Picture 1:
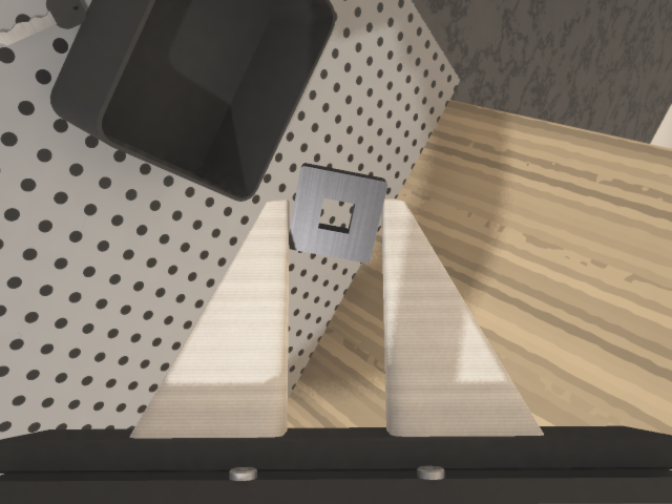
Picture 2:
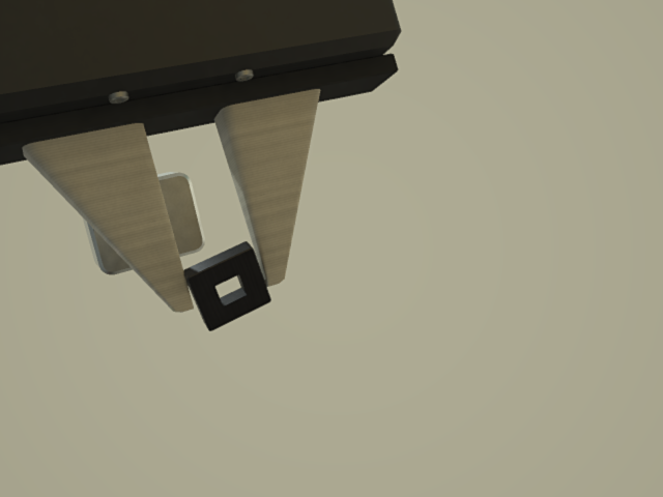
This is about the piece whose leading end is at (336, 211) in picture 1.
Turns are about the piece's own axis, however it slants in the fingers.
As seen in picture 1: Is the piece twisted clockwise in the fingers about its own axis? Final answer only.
Yes
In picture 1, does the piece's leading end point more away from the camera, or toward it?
Away
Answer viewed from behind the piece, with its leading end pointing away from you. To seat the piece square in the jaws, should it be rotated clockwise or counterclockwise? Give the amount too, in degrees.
11° counterclockwise
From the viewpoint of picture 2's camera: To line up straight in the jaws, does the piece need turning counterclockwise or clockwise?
Clockwise
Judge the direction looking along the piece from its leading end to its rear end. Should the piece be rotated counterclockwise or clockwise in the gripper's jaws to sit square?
Clockwise
